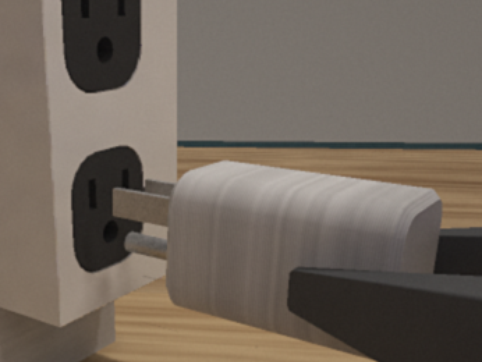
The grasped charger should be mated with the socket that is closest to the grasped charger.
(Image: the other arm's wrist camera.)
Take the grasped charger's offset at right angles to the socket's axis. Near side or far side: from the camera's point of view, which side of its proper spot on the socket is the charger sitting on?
Near side
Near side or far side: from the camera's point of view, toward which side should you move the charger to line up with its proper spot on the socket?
Far side
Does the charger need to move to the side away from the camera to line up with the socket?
Yes
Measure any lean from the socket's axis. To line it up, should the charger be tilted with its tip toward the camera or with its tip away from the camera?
Tilt it 2° with its tip away from the camera.
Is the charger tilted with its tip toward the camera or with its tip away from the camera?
It's tilted 2° with its tip toward the camera.
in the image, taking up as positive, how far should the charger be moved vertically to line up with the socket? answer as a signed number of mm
+1.0 mm
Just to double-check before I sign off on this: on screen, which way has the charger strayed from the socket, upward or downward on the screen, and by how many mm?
Downward, 1.0 mm
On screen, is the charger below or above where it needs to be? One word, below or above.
below
